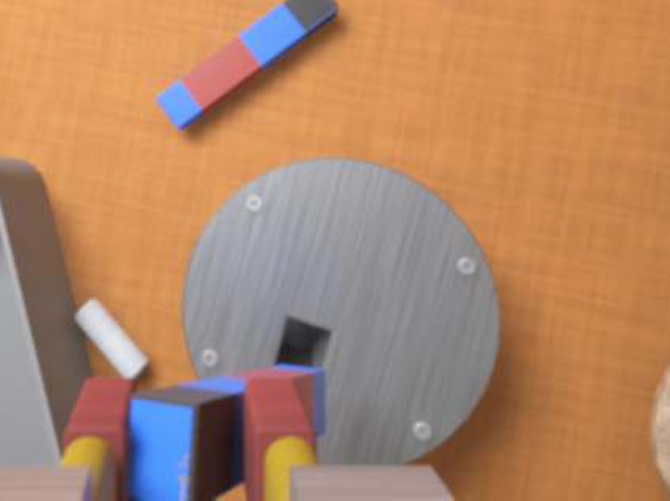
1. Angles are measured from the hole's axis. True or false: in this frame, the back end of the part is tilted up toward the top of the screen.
True

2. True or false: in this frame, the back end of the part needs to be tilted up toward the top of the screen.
False

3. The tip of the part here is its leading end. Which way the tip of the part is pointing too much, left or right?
It points too much to the right.

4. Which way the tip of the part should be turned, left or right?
It should be turned to the left.

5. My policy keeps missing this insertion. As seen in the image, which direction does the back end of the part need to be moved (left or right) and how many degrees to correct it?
Right, 18 degrees

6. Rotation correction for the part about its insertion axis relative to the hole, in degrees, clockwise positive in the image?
+16

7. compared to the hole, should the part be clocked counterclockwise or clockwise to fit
clockwise

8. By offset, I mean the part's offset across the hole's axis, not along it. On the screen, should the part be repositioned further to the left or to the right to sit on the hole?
It should be repositioned further to the right.

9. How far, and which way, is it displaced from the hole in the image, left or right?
1 mm left
